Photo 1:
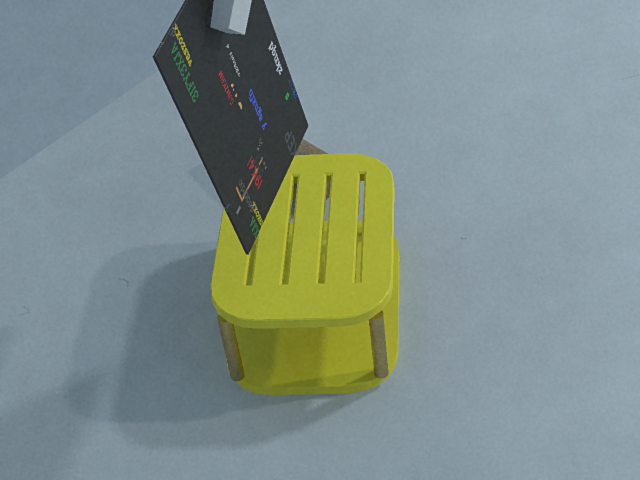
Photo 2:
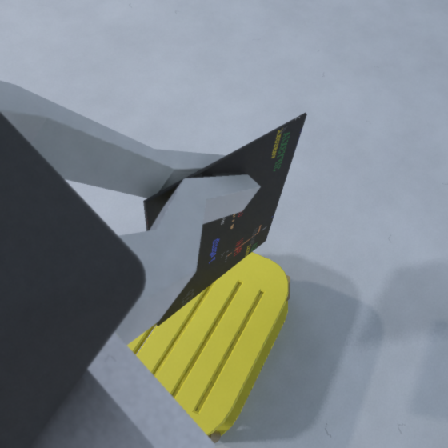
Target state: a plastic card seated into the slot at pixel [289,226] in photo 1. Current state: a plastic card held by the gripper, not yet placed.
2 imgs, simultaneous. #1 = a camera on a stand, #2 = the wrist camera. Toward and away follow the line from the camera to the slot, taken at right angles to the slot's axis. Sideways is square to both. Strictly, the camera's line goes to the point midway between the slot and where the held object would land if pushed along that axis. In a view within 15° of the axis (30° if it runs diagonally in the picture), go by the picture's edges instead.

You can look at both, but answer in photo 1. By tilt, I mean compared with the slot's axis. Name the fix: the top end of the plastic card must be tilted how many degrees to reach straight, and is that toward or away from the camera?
7 degrees away from the camera
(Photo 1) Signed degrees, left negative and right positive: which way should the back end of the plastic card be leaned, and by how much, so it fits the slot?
+9°
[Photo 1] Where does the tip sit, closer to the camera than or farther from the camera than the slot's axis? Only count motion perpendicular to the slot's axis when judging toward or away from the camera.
Closer
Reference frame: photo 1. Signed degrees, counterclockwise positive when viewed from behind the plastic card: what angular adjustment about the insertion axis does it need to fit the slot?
+19
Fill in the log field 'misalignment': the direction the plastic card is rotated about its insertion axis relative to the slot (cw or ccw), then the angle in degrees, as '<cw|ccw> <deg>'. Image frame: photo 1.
cw 19
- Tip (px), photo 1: [278, 188]
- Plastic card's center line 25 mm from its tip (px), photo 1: [257, 136]
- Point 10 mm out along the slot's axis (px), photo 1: [286, 205]
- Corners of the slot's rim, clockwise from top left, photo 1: [292, 176], [297, 176], [286, 281], [281, 281]
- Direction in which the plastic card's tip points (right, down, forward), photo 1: [0.23, 0.60, 0.77]
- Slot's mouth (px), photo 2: [208, 335]
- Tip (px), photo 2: [217, 278]
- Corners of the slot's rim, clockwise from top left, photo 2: [238, 282], [241, 283], [173, 399], [169, 397]
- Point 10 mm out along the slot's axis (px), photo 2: [205, 330]
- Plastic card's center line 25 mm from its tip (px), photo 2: [221, 251]
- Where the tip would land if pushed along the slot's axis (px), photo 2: [226, 300]
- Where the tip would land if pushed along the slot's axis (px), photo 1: [290, 260]
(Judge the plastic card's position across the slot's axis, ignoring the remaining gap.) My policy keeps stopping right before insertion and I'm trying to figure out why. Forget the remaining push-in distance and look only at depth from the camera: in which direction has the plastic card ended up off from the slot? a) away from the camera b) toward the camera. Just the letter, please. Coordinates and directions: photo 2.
a
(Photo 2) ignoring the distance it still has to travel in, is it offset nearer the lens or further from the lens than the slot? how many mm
further from the lens, 10.2 mm
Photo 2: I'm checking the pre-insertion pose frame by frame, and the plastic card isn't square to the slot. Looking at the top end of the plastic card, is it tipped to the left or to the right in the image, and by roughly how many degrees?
To the right, about 11°
